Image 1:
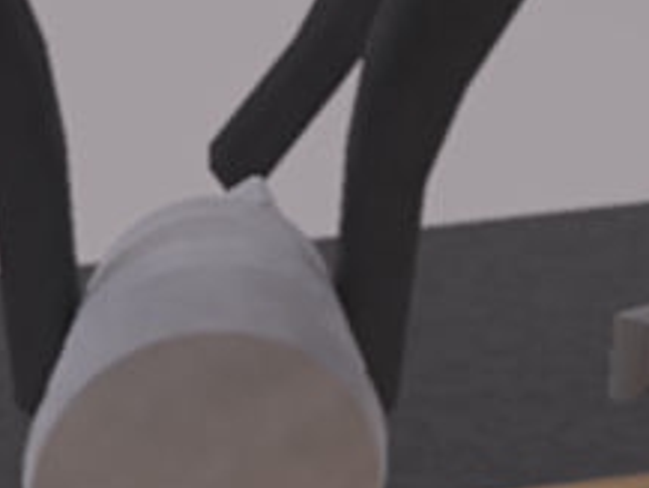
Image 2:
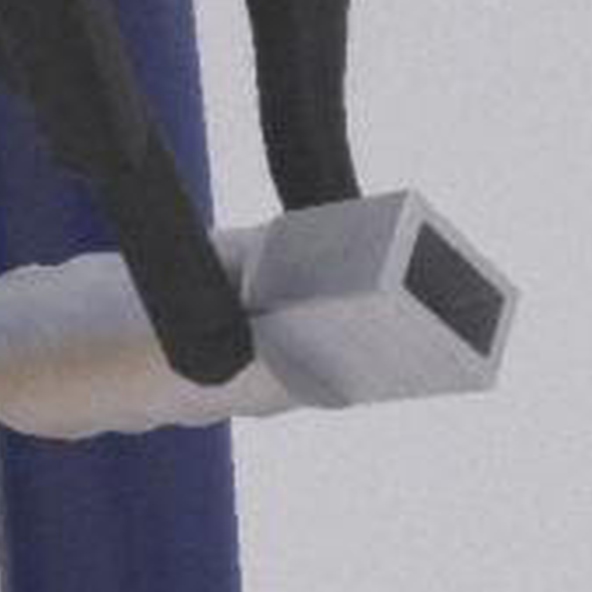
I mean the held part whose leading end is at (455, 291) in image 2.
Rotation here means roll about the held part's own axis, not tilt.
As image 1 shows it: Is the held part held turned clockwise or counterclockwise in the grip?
Counterclockwise
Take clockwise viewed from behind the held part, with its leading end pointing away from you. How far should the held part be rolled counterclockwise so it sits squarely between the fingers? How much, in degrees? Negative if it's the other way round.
-30
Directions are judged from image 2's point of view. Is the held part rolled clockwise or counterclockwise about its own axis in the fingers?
Clockwise
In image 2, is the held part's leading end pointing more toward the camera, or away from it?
Toward
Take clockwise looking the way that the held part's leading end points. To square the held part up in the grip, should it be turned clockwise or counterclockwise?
Clockwise
